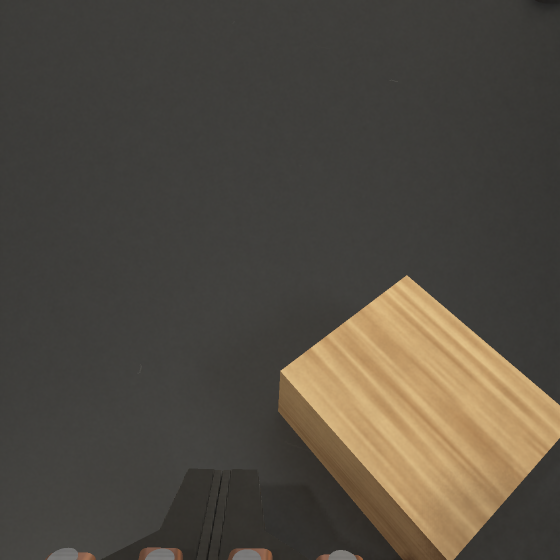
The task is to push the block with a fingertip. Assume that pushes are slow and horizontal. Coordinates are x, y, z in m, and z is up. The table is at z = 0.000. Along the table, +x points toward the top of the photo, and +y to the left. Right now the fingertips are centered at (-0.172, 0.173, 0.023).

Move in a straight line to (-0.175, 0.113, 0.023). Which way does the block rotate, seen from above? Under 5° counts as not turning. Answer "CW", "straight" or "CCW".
CCW

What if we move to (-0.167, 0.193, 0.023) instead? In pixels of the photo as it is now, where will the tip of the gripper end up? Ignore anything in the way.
(136, 469)

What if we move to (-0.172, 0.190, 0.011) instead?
(154, 505)

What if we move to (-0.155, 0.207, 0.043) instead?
(52, 384)
